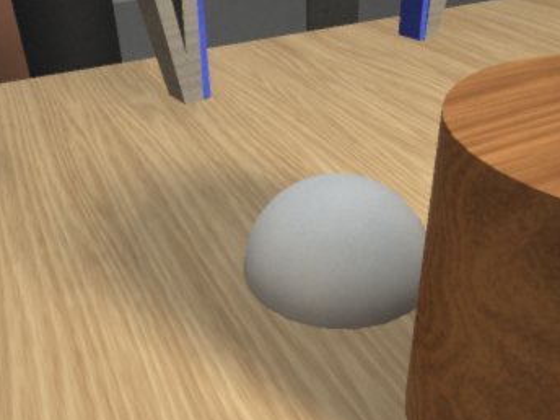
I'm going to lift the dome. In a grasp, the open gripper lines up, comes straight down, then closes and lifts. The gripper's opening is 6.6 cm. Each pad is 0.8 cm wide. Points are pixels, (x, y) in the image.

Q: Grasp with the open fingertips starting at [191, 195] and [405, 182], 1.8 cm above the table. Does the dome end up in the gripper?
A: No
